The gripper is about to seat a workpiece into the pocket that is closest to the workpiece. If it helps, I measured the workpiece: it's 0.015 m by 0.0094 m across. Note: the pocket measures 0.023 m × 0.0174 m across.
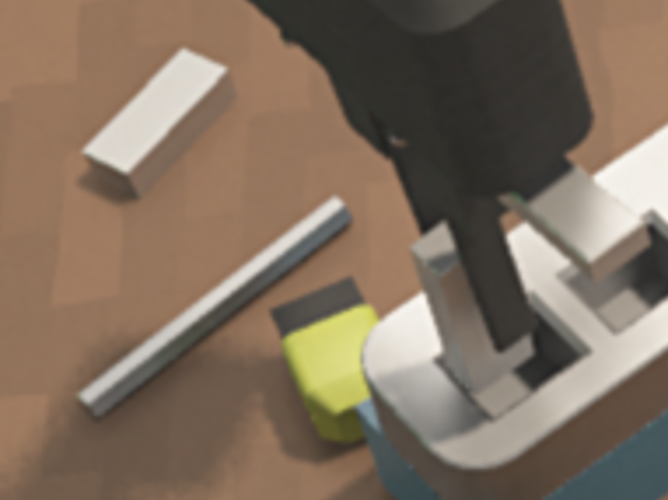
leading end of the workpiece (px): (491, 361)
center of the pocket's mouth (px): (512, 355)
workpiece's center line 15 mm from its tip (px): (478, 317)
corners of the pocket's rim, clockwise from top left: (442, 360), (530, 299), (582, 351), (493, 413)
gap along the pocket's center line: 3.3 mm
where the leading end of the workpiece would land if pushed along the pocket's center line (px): (493, 370)
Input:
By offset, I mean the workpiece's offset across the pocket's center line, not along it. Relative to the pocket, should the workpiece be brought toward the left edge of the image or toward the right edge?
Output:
It should be brought toward the right edge.
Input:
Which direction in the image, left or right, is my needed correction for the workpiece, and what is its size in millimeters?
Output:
Right, 4.4 mm
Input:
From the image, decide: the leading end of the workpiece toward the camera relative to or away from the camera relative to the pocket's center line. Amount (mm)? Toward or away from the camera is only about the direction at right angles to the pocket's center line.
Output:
toward, 2.6 mm
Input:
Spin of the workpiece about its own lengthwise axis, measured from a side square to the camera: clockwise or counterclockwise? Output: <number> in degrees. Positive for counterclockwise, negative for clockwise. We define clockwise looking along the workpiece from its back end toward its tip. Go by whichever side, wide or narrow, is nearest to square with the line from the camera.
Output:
23.7
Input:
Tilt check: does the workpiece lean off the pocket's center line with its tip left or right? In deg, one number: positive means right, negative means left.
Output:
2.0
